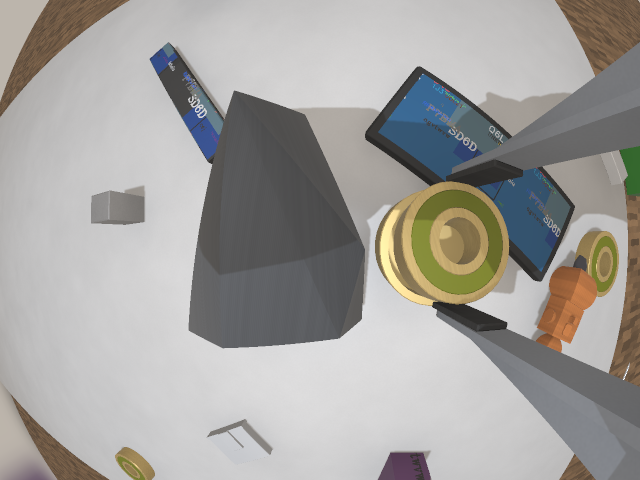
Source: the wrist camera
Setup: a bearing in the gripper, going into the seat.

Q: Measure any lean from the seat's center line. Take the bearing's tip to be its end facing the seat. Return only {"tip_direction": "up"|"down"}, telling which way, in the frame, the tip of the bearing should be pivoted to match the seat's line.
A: {"tip_direction": "up"}
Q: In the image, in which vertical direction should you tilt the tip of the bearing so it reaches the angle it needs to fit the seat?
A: Up
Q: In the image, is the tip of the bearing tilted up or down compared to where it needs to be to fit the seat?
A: down
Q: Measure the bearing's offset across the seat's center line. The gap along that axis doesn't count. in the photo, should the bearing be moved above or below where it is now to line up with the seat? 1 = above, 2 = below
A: 2
